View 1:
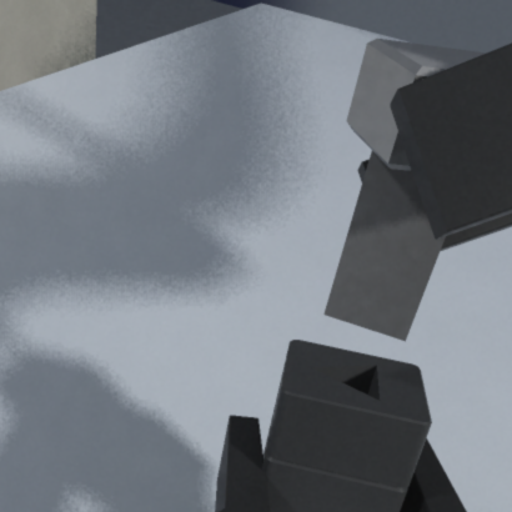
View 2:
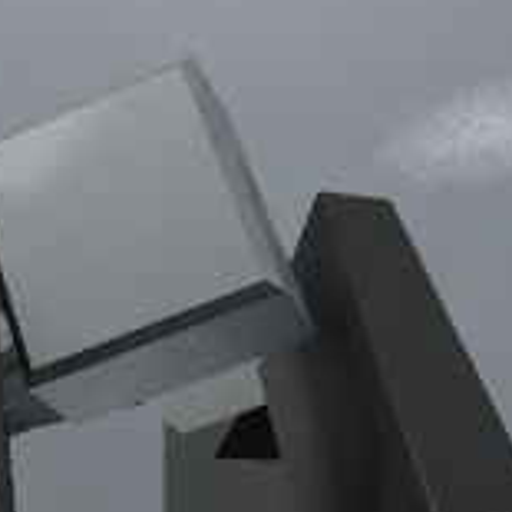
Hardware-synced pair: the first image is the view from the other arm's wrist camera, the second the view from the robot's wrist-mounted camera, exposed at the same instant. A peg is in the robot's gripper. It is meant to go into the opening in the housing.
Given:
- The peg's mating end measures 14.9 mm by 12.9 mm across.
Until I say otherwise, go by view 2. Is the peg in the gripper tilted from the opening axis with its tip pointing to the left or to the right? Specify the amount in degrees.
Right, 7 degrees
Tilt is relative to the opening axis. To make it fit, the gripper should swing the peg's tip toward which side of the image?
Left
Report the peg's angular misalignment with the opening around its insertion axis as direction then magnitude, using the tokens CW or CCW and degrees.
CCW 19
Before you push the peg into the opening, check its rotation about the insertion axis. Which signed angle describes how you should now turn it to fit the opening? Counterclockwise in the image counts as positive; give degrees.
-19°
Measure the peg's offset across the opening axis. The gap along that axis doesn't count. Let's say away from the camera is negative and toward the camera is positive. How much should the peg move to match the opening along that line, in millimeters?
+2.2 mm
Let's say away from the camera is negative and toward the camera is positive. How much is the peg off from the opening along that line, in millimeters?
-2.2 mm
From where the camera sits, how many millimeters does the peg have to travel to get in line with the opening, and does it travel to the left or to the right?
3.2 mm, to the right
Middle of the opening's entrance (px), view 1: (355, 377)
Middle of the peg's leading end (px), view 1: (368, 317)
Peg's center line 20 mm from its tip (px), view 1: (403, 214)
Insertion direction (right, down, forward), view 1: [-0.14, 0.87, 0.47]
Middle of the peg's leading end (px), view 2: (240, 364)
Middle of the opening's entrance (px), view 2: (291, 415)
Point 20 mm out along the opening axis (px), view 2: (275, 358)
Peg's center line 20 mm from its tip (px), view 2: (187, 304)
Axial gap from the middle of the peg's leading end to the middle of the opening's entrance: 14.0 mm
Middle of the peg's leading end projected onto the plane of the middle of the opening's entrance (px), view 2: (253, 403)
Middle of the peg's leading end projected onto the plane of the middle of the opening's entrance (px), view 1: (349, 384)
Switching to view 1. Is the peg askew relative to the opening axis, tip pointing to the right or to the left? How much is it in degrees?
Left, 2 degrees
